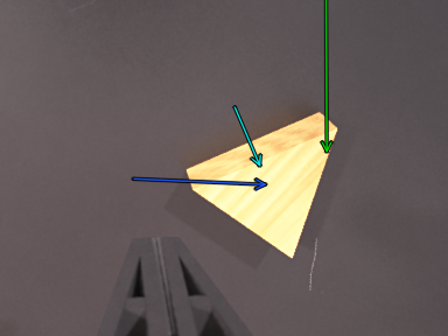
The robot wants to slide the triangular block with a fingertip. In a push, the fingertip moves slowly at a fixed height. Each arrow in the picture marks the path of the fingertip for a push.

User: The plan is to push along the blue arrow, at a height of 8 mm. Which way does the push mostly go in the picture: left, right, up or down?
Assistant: right

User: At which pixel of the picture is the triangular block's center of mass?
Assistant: (267, 183)

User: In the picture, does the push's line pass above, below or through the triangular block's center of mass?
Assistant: Through it

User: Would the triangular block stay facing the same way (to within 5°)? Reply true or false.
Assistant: true
